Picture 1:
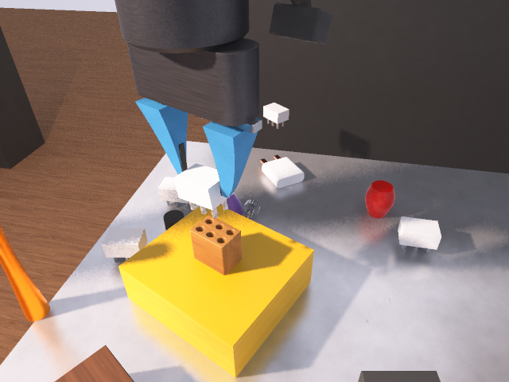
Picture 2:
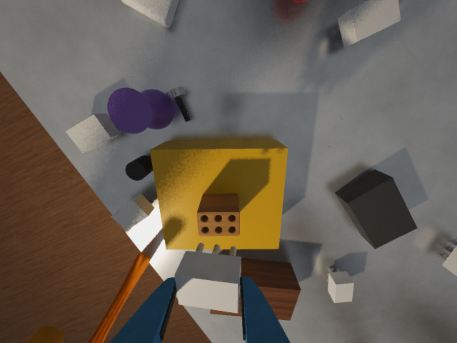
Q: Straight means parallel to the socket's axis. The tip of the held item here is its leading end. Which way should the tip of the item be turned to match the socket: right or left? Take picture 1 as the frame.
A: Left
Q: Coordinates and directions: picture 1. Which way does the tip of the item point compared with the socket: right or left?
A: Right
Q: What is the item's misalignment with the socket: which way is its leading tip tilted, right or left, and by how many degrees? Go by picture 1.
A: Right, 6 degrees
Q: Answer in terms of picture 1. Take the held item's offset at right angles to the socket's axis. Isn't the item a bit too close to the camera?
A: Yes
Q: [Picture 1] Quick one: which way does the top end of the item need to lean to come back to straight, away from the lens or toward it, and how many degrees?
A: Toward the lens, 5°
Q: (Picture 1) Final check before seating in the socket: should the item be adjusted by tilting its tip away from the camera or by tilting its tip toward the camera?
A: It should be adjusted by tilting its tip 5° away from the camera.
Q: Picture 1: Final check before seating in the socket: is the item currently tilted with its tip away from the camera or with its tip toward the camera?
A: It is tilted with its tip 5° toward the camera.
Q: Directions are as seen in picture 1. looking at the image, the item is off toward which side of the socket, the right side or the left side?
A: the left side
